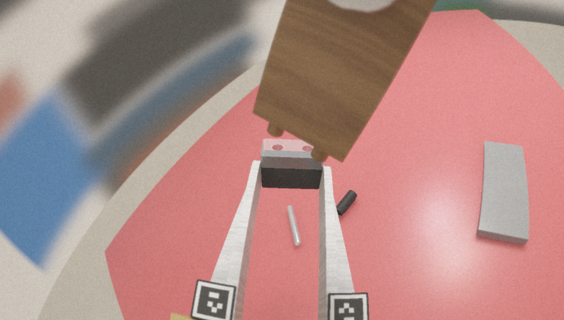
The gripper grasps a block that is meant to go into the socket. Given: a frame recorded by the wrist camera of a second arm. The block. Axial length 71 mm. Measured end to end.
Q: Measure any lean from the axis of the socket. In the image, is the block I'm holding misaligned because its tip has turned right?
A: No
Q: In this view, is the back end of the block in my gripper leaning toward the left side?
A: No
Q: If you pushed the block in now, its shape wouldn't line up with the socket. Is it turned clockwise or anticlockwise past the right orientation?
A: It's turned clockwise past it.
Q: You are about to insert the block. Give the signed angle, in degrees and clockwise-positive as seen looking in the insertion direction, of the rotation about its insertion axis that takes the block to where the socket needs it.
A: -24°
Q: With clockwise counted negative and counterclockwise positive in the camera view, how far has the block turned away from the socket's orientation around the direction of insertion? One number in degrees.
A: -24°
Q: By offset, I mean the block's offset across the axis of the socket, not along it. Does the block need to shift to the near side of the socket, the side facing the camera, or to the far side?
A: far
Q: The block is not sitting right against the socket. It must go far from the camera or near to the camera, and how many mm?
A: Far from the camera, by 42 mm.
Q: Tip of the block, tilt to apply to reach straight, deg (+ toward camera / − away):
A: 5°
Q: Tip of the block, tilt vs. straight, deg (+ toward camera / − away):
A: -5°
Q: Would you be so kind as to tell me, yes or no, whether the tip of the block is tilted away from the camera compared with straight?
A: Yes
